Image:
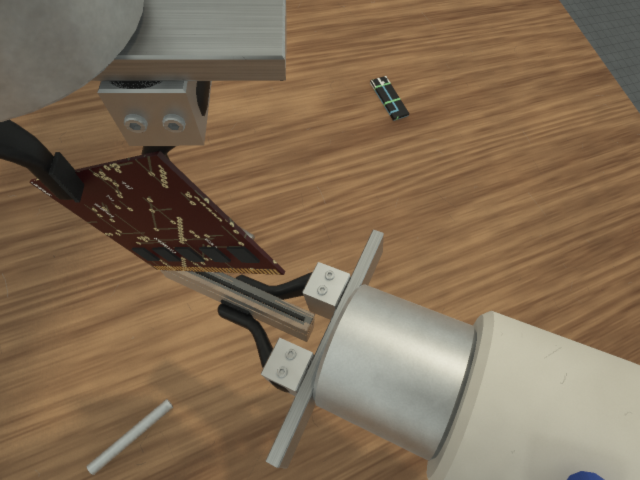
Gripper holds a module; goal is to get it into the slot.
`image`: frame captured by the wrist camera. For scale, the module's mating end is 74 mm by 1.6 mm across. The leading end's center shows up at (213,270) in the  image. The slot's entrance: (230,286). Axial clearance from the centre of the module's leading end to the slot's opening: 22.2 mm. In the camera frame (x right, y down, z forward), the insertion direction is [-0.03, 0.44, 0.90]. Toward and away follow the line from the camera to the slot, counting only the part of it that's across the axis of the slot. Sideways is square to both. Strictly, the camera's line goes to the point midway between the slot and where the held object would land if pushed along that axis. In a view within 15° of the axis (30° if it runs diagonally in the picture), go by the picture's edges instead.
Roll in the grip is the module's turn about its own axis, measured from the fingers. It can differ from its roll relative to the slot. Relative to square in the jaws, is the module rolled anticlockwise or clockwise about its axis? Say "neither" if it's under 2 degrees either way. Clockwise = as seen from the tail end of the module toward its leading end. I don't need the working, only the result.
clockwise
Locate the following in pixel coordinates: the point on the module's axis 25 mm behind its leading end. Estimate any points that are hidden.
(169,236)
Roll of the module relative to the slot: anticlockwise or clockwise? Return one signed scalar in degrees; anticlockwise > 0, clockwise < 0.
8
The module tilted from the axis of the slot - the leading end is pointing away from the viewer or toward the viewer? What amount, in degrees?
26 degrees toward
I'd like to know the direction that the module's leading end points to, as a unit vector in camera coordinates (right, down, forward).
[0.47, 0.56, 0.69]
